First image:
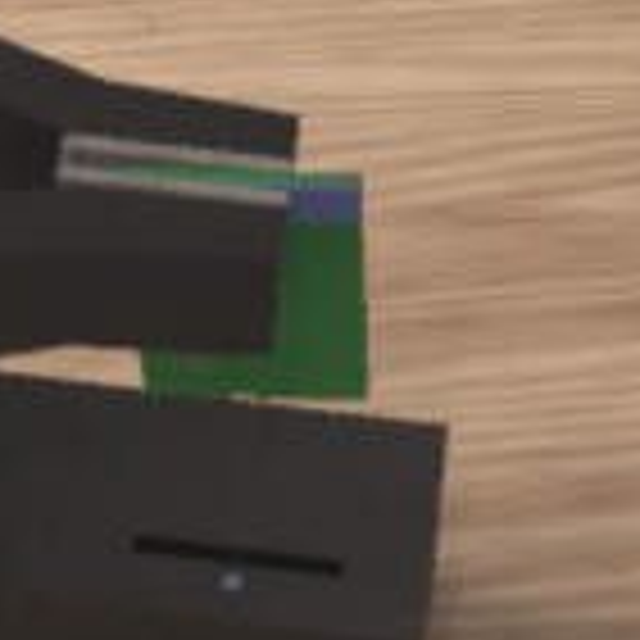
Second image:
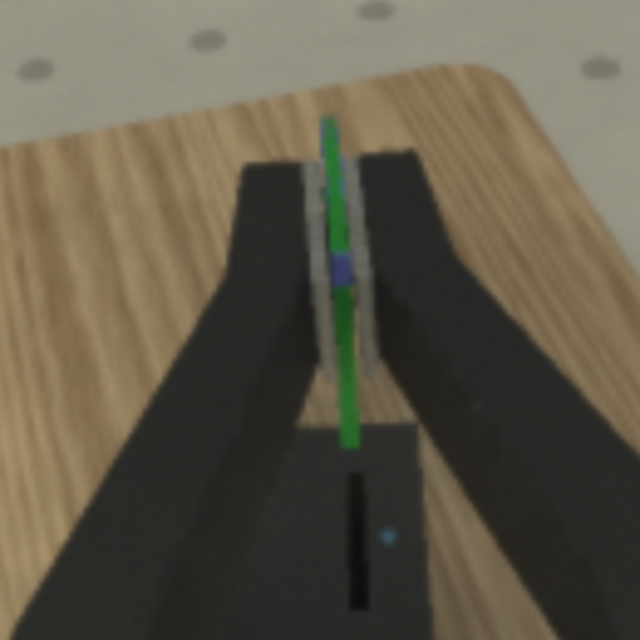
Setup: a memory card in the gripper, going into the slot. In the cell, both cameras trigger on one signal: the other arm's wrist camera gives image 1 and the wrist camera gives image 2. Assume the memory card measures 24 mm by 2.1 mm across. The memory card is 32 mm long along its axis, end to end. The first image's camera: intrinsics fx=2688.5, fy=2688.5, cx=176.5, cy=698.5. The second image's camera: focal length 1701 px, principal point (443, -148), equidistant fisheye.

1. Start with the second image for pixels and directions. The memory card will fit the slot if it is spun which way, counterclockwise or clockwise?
clockwise
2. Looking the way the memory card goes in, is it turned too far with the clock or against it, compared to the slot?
Against it
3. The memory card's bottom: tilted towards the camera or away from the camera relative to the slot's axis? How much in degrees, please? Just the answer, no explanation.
away, 4°
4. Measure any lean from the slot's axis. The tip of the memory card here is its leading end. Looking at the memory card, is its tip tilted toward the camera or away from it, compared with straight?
away
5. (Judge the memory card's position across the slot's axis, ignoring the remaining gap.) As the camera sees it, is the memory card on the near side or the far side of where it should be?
the far side
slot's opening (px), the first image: (237, 556)
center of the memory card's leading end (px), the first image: (256, 392)
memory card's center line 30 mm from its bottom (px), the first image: (238, 191)
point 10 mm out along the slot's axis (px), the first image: (237, 501)
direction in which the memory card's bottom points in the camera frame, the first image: [0.08, 0.56, 0.82]
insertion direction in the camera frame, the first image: [0.02, 0.57, 0.82]
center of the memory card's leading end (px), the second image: (343, 375)
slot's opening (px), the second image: (357, 539)
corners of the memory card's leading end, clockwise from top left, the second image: (329, 307), (345, 306), (360, 448), (342, 449)
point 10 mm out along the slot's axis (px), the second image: (353, 489)
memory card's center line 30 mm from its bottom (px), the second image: (334, 194)
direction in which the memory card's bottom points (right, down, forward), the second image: [0.00, 0.87, 0.50]
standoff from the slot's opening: 29 mm
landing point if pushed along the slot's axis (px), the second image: (356, 527)
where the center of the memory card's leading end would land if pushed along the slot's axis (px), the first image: (255, 558)
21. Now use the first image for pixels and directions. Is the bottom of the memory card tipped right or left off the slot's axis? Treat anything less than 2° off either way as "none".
right
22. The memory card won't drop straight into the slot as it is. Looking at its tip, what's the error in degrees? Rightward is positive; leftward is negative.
+4°
